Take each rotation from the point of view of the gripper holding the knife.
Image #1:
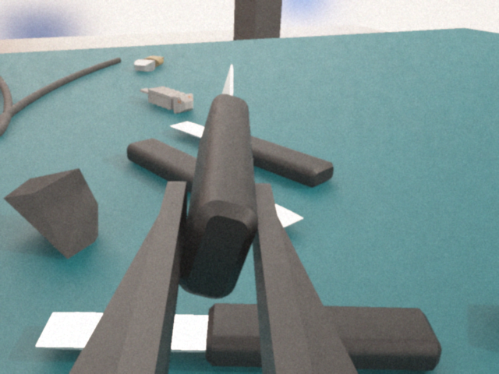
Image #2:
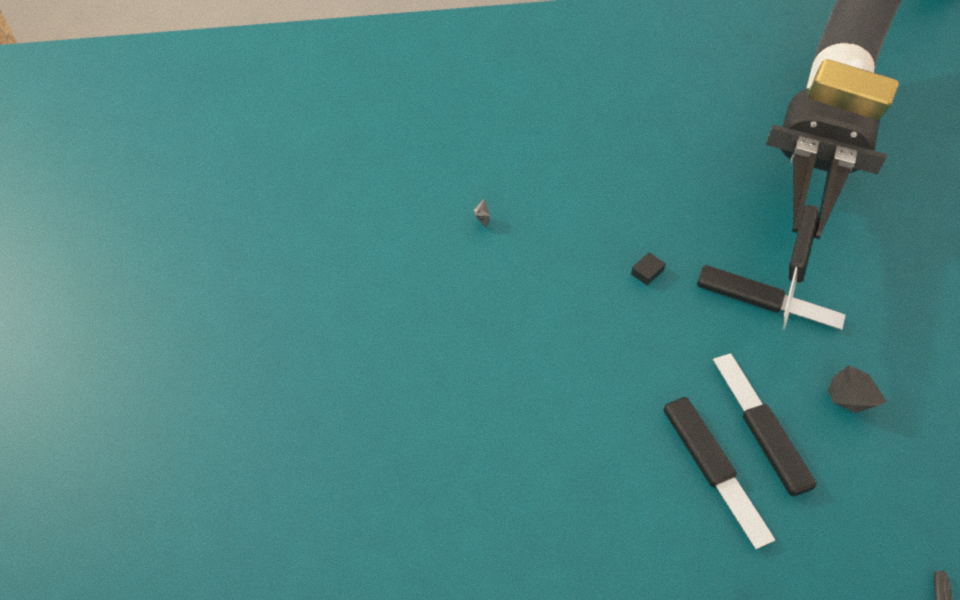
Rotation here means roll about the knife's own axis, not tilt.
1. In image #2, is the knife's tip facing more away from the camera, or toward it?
Toward
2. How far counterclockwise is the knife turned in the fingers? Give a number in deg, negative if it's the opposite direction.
-16
